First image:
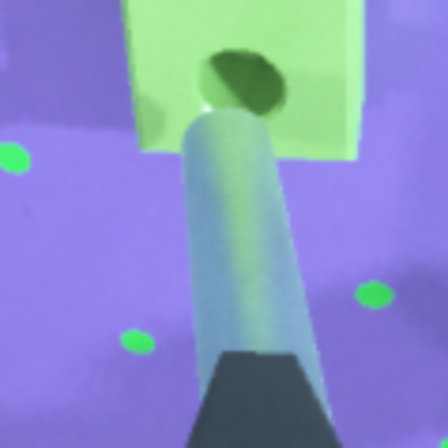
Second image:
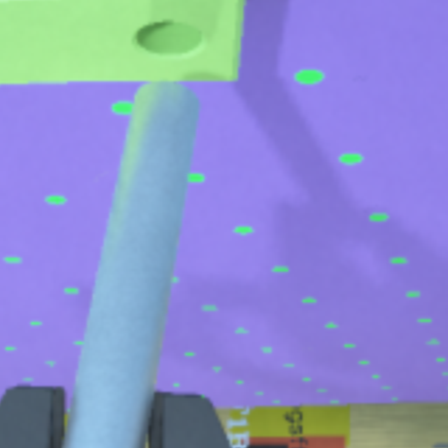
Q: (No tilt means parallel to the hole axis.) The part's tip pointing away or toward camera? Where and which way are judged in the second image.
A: away
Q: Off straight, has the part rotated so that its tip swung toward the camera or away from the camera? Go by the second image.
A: Away from the camera
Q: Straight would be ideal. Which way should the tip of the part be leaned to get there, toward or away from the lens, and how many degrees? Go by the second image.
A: Toward the lens, 13°
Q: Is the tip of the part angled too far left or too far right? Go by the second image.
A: Too far right
